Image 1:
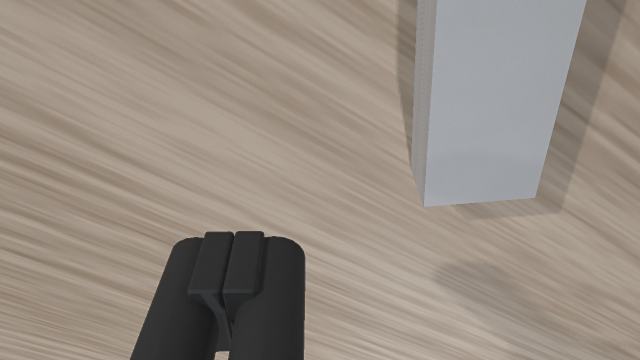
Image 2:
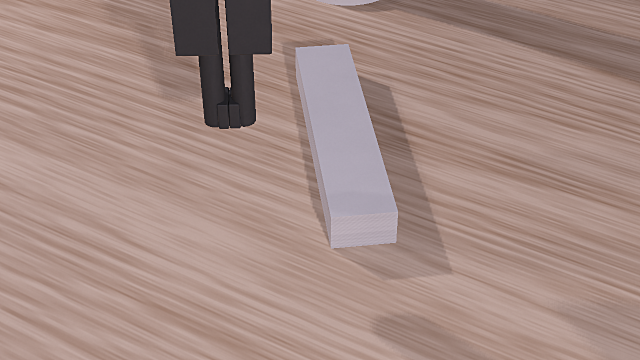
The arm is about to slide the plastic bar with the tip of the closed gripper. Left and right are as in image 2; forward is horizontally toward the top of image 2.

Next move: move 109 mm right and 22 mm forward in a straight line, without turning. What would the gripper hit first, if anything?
Nothing
